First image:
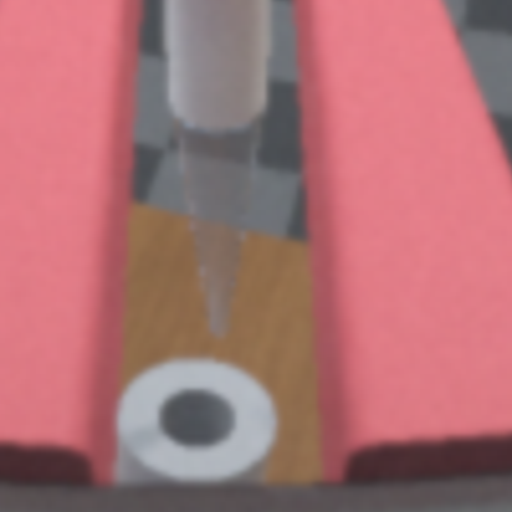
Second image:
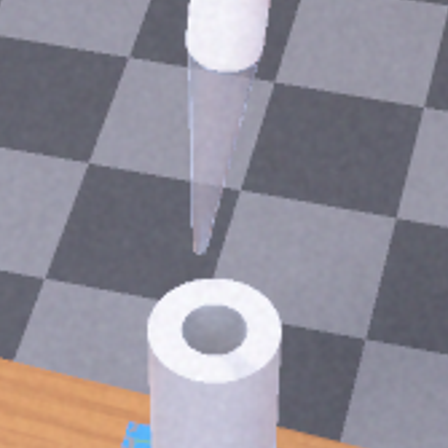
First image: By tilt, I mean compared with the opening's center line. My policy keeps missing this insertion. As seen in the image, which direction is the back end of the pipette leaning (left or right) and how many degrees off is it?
Left, 4 degrees

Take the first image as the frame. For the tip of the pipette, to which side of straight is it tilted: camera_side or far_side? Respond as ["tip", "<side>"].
["tip", "far_side"]

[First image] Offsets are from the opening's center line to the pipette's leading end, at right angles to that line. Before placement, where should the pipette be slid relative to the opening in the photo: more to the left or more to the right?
It should be slid more to the left.

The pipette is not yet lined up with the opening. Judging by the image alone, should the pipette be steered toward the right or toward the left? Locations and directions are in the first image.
Toward the left

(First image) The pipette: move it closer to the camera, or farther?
Closer

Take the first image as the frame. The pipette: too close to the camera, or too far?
Too far
